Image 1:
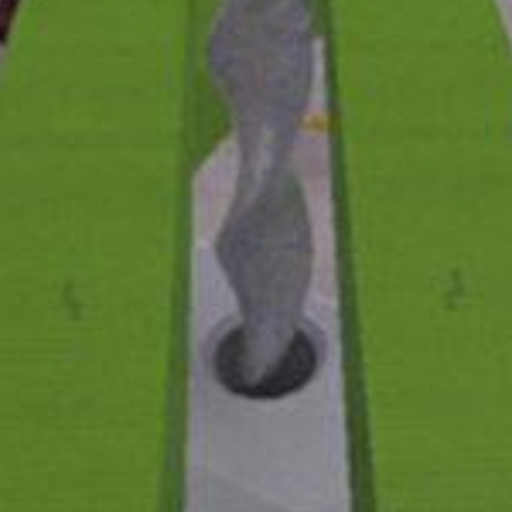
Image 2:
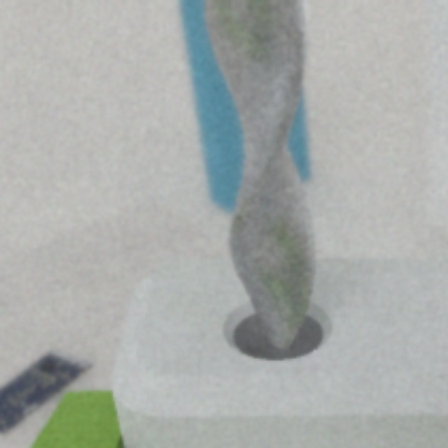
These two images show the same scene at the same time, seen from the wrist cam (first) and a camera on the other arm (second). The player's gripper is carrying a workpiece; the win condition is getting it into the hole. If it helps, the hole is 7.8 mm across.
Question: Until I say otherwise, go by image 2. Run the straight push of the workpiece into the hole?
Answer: Yes. It's lined up and straight, so guide it straight in.
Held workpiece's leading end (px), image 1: (265, 350)
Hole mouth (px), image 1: (265, 351)
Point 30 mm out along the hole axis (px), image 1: (259, 27)
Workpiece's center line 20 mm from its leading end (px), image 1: (261, 146)
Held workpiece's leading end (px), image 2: (277, 325)
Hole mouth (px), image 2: (277, 327)
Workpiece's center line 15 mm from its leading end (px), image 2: (266, 159)
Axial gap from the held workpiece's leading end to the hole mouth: 0.1 mm
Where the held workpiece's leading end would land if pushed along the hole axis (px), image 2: (277, 327)
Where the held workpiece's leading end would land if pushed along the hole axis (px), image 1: (265, 351)
